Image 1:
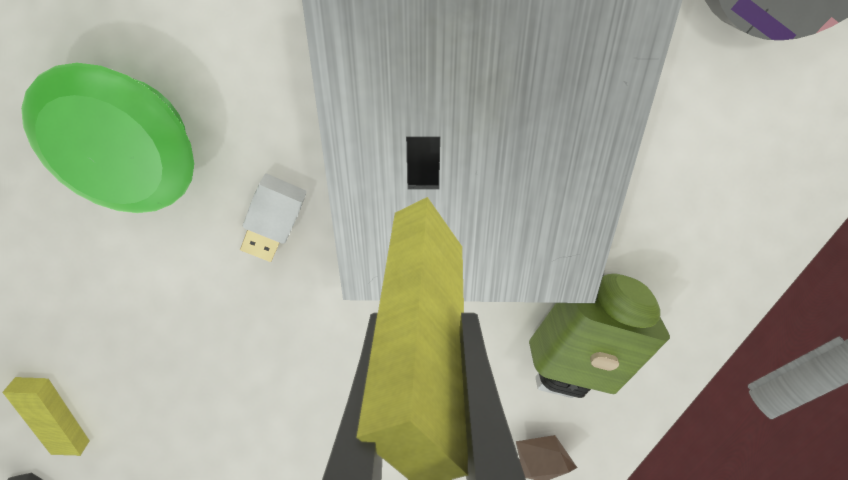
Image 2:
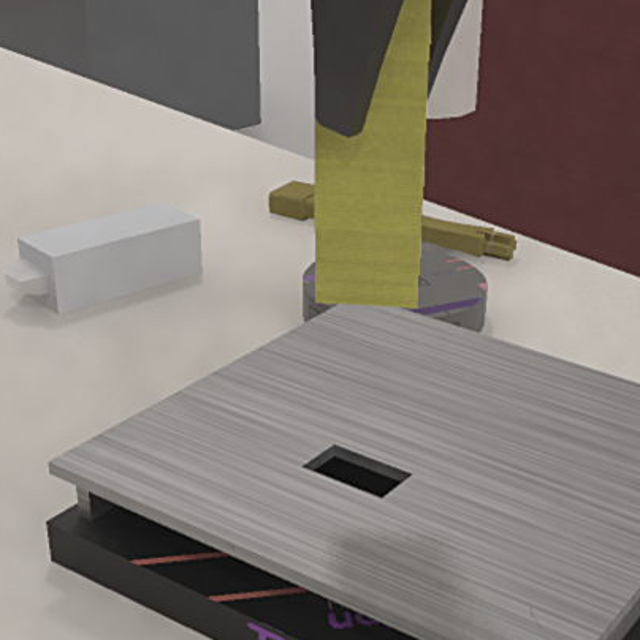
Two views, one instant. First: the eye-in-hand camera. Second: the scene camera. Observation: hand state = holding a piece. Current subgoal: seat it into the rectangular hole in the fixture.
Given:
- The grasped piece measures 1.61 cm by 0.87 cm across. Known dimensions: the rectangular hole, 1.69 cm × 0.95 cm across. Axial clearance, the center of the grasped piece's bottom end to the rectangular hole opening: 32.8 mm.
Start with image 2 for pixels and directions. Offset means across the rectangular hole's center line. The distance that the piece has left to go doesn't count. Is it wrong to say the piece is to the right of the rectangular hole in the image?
No
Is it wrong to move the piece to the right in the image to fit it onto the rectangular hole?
Yes
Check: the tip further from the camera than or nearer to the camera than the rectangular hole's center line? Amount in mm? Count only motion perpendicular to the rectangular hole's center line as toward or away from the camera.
further, 1.6 mm
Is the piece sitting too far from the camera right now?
Yes
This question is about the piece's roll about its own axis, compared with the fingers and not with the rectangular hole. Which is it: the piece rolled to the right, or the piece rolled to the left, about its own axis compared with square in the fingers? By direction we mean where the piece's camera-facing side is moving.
right
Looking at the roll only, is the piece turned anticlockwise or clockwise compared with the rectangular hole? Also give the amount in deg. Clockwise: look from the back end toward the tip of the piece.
anticlockwise, 31°
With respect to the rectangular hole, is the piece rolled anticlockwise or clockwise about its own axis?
anticlockwise
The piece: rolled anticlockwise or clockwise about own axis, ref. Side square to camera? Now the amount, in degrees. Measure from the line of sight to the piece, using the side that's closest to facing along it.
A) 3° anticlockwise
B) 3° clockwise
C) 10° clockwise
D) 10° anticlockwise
B
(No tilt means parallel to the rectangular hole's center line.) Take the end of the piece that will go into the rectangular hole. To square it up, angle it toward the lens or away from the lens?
Toward the lens
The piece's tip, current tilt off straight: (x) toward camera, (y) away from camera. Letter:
y
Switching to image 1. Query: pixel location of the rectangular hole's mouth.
[423, 163]
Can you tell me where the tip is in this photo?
[429, 229]
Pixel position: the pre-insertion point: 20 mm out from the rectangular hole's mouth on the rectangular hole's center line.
[421, 200]
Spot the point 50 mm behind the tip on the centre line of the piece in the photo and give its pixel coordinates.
[416, 427]
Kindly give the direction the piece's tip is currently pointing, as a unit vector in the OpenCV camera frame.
[0.05, -0.61, 0.79]
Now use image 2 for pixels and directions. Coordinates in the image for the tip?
[368, 293]
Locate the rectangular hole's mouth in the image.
[357, 470]
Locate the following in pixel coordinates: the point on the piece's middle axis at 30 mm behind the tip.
[372, 111]
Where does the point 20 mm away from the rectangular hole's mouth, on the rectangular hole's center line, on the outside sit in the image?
[359, 367]
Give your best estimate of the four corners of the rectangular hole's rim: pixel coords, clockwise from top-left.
[301, 466], [334, 444], [413, 474], [381, 498]
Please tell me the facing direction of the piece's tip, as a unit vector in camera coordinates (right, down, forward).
[-0.07, 0.86, 0.50]
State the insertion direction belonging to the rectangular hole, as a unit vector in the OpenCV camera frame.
[-0.07, 0.88, 0.47]
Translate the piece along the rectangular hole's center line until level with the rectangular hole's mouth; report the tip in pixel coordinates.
[364, 465]
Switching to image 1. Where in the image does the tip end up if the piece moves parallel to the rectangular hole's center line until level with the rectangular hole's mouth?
[430, 164]
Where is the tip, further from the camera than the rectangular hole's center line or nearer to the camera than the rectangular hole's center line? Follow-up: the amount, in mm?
0.0 mm
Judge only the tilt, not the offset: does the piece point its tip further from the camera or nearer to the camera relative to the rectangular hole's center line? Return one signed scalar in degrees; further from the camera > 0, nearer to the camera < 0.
-1
